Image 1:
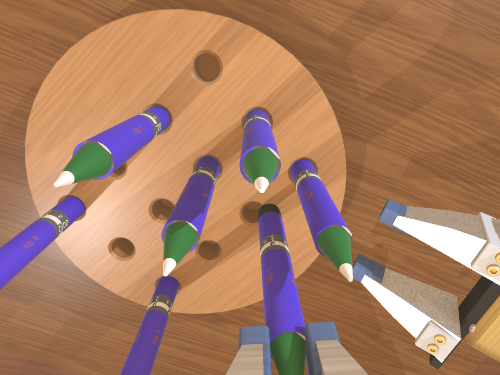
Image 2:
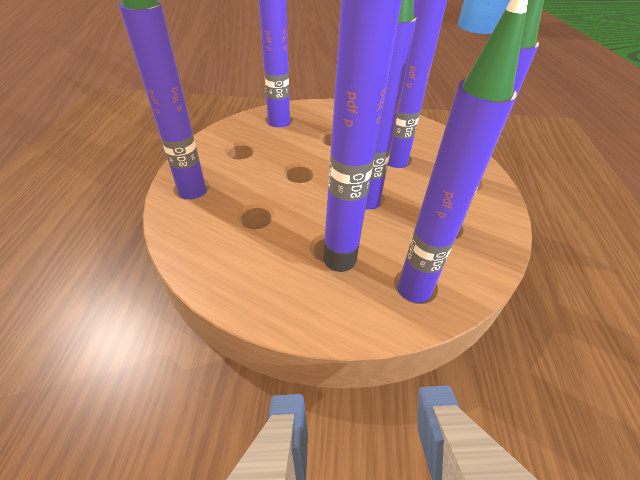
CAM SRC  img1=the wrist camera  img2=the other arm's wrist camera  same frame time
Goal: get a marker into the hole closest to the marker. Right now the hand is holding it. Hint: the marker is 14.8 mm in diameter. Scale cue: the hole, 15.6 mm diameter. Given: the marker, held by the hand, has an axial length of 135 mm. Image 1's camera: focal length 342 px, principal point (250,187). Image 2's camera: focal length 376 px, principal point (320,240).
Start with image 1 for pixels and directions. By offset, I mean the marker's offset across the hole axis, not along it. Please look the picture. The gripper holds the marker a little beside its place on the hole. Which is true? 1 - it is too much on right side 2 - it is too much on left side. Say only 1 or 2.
1
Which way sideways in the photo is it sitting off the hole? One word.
right
